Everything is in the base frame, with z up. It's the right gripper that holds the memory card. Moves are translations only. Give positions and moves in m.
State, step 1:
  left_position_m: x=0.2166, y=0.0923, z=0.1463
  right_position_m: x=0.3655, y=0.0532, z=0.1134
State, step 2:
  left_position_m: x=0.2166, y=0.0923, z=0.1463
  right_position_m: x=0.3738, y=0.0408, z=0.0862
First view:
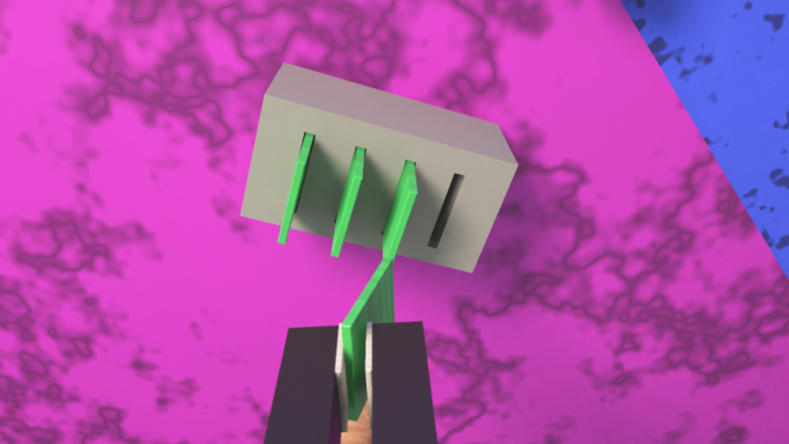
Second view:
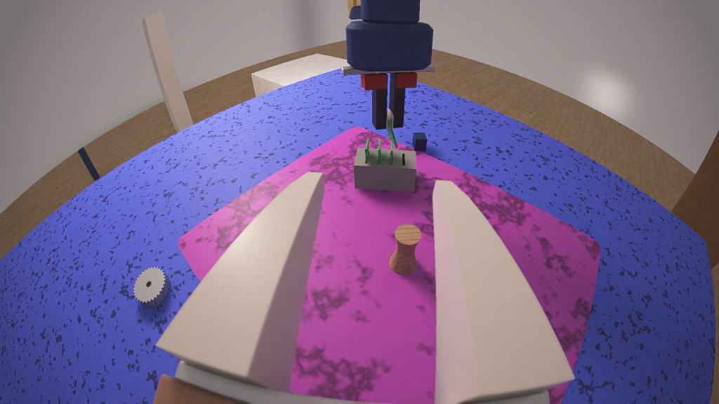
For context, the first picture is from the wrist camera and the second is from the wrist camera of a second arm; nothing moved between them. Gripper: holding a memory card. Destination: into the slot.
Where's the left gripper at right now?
x=0.2166, y=0.0923, z=0.1463
